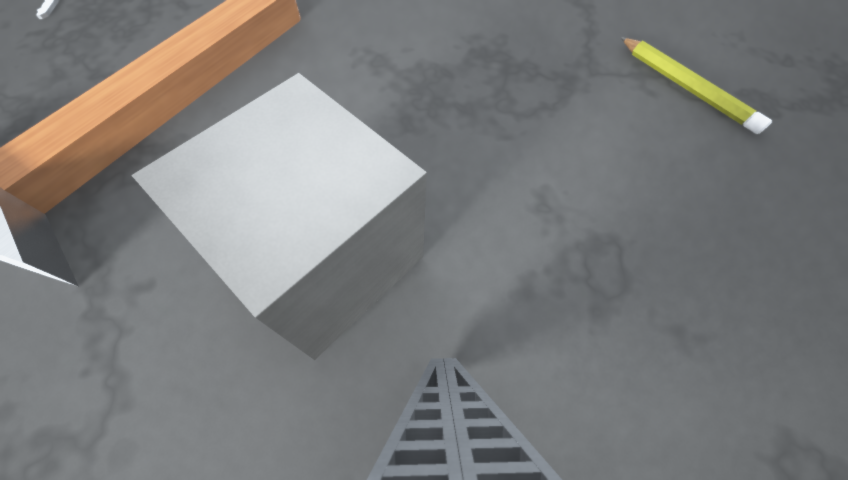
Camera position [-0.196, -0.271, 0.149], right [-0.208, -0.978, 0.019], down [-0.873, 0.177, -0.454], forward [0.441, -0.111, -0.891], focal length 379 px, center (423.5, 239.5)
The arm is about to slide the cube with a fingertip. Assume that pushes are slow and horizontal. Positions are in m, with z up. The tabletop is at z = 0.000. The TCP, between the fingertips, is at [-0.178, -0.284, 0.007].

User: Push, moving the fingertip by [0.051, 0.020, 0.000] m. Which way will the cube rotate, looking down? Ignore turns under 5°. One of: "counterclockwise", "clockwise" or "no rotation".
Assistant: counterclockwise
